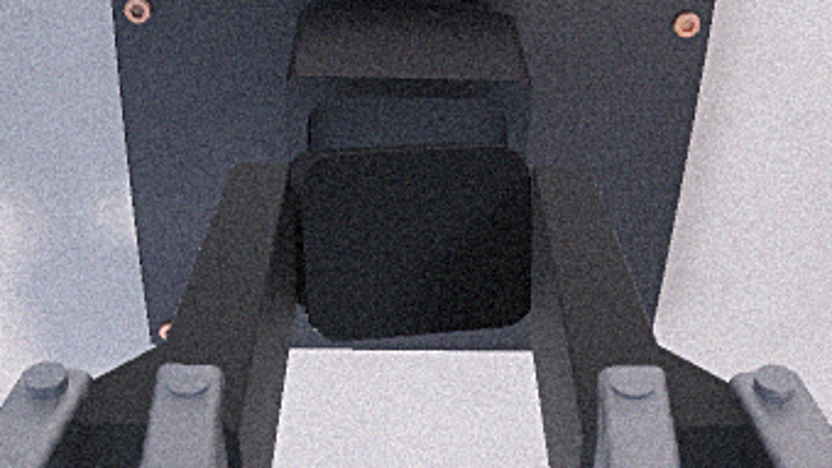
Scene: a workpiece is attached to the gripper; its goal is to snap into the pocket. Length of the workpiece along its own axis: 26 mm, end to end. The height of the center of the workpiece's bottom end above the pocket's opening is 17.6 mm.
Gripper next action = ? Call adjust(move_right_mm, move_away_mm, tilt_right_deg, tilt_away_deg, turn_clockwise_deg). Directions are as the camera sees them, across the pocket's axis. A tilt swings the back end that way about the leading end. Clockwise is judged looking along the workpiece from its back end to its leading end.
adjust(3.2, 0.0, -10, 30, 2)

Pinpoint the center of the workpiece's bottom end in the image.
(387, 226)

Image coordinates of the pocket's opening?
(406, 168)

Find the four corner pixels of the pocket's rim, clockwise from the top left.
(306, 95), (510, 100), (498, 234), (308, 231)

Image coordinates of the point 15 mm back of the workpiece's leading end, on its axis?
(405, 235)

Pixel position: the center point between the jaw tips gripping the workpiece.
(411, 234)

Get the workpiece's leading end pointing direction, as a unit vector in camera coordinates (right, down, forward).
[-0.23, -0.06, 0.97]

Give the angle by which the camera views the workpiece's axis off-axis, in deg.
11°

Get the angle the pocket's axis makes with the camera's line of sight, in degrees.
32°

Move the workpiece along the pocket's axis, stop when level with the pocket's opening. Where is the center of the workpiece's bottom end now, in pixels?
(387, 168)

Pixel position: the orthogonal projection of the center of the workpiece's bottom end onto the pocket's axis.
(408, 226)

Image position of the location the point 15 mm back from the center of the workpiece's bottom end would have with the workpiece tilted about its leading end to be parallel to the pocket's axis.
(388, 284)

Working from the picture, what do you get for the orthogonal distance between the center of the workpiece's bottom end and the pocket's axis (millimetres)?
3.2 mm
